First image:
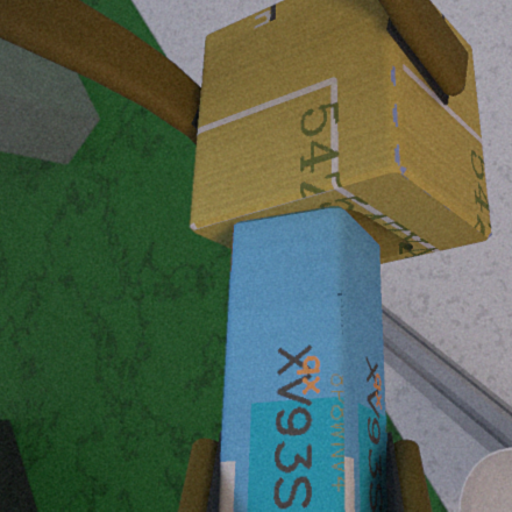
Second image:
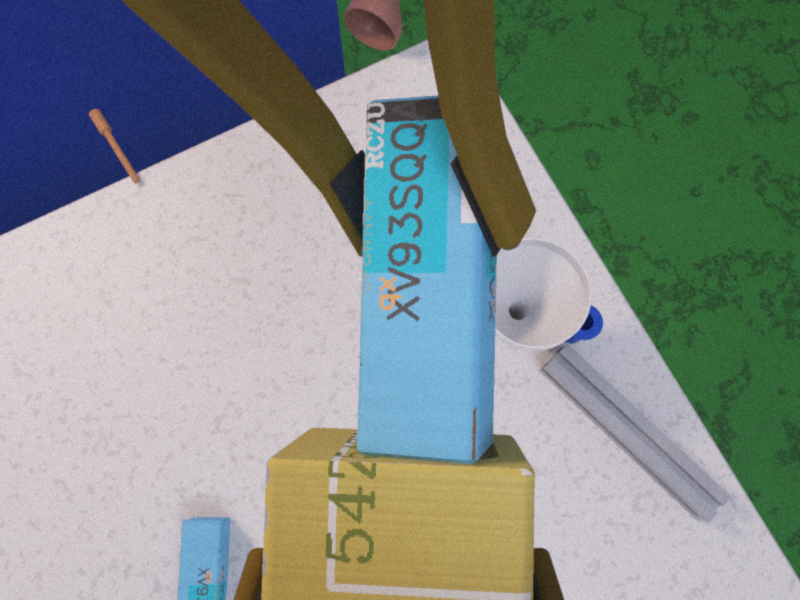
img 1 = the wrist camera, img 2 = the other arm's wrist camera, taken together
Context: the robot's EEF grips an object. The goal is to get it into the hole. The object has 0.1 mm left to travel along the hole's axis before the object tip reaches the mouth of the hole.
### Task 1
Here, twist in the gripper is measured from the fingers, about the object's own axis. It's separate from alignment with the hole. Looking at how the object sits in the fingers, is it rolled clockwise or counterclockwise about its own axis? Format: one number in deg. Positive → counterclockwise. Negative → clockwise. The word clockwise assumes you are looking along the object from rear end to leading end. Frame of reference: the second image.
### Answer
24

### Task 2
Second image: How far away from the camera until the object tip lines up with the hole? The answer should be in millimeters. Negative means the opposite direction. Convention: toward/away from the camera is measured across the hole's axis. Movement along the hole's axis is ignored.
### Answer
7.3

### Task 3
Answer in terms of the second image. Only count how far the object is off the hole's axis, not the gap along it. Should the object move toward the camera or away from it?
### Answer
away

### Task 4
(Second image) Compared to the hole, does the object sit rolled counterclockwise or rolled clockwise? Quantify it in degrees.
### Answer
Clockwise, 12°
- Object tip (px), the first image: (308, 233)
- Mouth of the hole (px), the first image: (329, 243)
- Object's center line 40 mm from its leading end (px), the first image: (306, 445)
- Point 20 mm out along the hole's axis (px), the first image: (329, 340)
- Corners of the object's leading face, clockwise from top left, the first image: (234, 222), (338, 204), (377, 243), (282, 257)
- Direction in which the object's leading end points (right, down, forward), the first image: [0.00, -0.89, 0.46]
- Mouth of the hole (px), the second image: (428, 444)
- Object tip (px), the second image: (428, 449)
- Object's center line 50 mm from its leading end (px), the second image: (434, 200)
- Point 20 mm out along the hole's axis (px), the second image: (430, 348)
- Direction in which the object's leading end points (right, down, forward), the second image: [-0.03, 1.00, -0.04]
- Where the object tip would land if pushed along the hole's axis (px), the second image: (428, 450)
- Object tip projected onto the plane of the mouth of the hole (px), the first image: (308, 232)
